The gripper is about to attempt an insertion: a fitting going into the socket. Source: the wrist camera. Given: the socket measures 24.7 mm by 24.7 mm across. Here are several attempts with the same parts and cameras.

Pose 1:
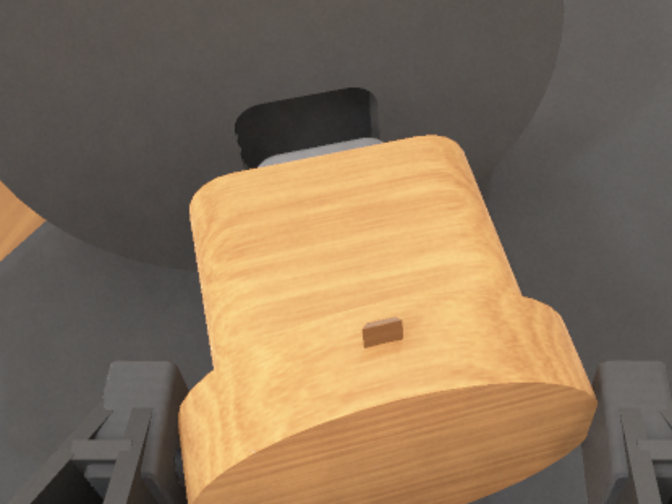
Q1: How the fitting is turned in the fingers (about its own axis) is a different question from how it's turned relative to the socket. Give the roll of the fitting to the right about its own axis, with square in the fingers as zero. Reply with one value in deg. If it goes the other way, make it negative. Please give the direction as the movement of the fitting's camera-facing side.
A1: 0

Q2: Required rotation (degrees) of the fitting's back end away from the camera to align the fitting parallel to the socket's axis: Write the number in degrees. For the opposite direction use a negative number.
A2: 0

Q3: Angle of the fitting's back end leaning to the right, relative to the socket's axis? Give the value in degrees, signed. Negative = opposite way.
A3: 0

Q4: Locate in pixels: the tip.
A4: (326, 191)

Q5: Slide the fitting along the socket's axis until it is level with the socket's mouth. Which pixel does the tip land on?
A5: (314, 147)

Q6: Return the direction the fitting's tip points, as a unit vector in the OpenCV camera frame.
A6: [-0.26, -0.79, 0.55]

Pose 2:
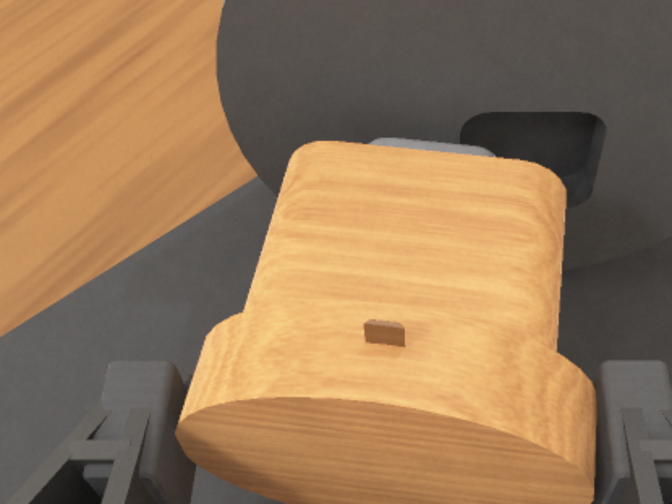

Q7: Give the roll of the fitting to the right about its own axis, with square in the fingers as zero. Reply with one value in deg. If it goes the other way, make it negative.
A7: 0

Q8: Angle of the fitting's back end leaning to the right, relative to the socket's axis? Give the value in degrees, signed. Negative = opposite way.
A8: -8

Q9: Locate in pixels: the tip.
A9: (432, 186)

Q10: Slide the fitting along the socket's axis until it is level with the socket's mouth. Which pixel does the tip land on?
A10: (432, 160)

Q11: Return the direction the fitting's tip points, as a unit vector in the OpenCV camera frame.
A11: [0.14, -0.82, 0.56]

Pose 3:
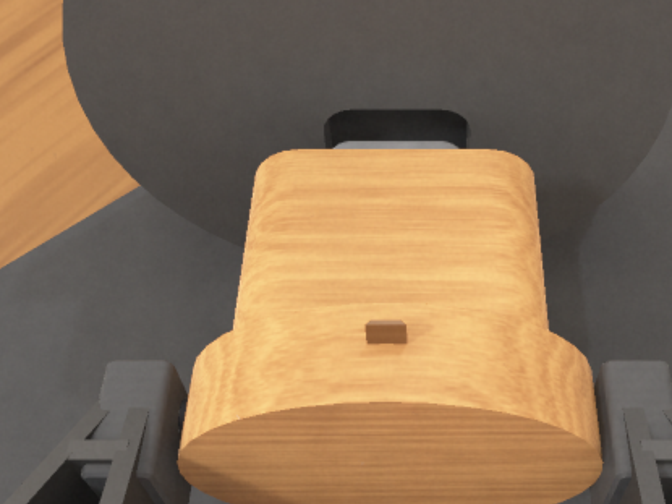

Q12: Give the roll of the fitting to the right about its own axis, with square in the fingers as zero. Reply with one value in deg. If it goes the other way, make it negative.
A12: 0

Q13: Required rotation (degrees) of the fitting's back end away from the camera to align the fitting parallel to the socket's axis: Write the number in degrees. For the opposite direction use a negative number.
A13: 0

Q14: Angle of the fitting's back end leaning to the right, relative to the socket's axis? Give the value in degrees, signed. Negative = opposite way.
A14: 0

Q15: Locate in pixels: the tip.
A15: (397, 185)

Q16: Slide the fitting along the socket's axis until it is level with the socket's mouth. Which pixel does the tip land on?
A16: (398, 161)

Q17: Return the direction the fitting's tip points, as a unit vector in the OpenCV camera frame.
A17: [0.00, -0.82, 0.57]

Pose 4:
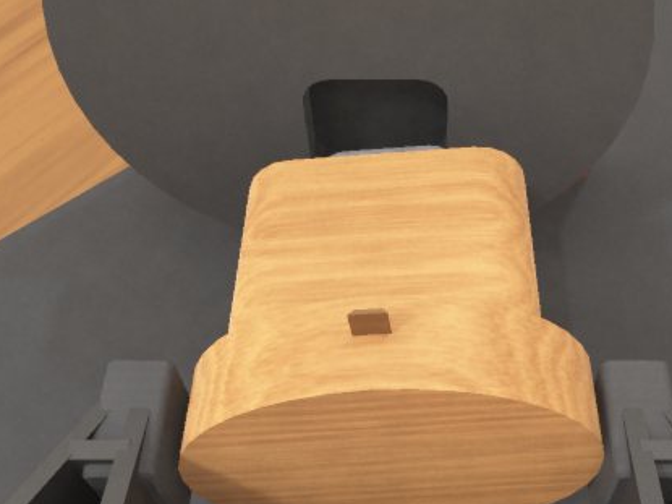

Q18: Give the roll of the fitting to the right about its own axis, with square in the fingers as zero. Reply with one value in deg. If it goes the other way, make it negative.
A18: -5

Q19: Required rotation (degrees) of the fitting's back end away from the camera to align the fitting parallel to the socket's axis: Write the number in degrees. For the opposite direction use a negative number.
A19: +2

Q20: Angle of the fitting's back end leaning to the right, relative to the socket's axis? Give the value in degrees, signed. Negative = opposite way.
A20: +1

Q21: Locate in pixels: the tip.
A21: (393, 194)

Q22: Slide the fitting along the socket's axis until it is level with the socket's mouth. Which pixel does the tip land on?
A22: (394, 151)

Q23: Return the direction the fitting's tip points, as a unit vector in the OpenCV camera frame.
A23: [-0.01, -0.79, 0.62]

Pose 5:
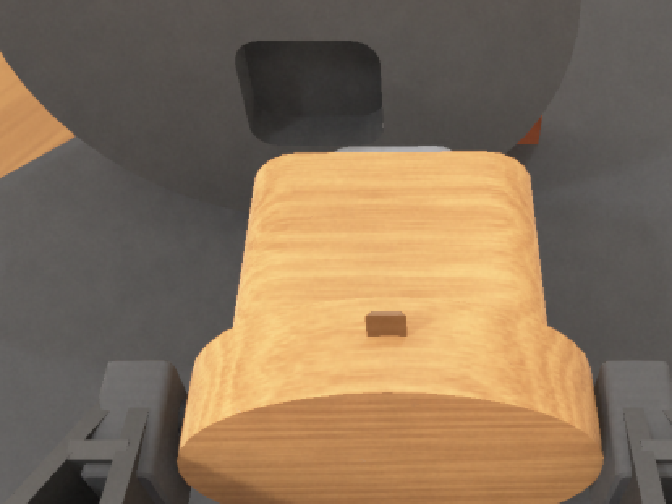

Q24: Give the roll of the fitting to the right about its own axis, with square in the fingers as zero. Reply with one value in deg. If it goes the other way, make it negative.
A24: 0

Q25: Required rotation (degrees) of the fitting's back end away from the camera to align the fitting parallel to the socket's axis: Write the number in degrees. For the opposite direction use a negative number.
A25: +3

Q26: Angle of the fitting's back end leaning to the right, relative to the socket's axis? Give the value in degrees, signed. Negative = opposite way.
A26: 0

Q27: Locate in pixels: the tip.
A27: (395, 192)

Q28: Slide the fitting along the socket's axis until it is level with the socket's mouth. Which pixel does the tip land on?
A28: (396, 126)

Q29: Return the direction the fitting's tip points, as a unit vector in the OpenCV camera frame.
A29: [-0.01, -0.79, 0.61]

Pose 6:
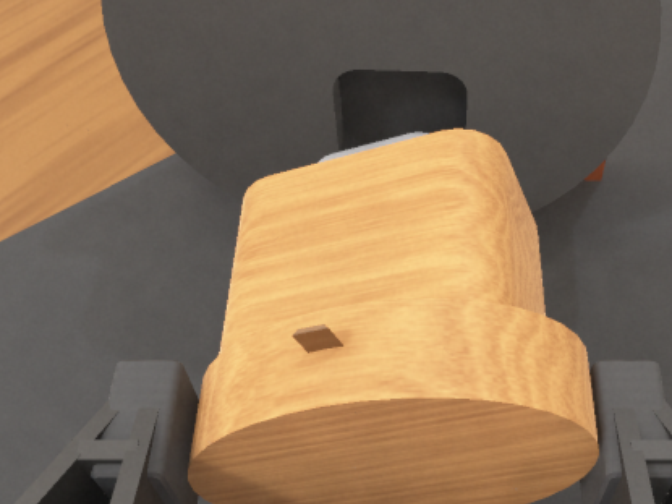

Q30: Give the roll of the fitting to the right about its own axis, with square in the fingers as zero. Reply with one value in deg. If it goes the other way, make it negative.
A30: -20

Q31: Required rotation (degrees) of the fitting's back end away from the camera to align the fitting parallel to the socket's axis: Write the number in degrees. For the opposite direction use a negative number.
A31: -3

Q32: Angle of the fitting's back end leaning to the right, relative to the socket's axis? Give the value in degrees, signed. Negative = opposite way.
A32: +3

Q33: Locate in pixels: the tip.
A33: (395, 185)

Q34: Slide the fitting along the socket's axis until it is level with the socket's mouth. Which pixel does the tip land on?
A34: (402, 107)

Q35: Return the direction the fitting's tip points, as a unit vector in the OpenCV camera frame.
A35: [0.00, -0.82, 0.57]

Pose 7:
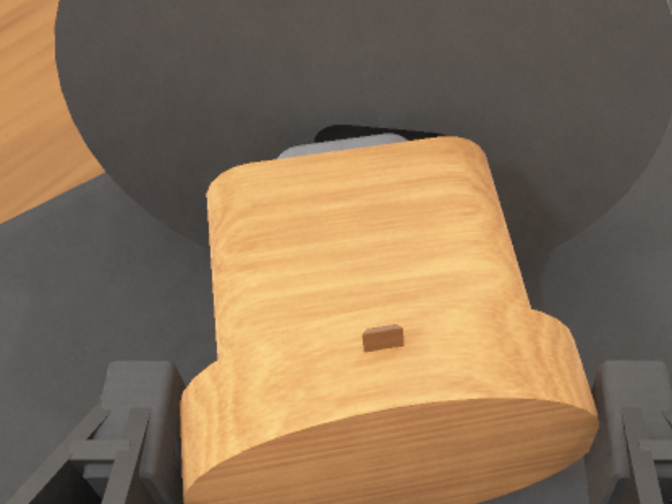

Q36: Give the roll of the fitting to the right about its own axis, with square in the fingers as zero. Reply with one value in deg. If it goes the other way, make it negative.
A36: 0

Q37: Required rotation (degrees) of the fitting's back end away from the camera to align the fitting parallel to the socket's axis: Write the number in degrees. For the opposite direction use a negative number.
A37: -1

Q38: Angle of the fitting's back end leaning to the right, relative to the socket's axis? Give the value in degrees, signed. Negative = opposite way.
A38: +11

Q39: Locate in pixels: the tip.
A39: (346, 183)

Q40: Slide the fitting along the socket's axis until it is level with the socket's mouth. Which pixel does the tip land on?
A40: (347, 168)

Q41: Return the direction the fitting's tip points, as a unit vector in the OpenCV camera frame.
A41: [-0.18, -0.83, 0.53]
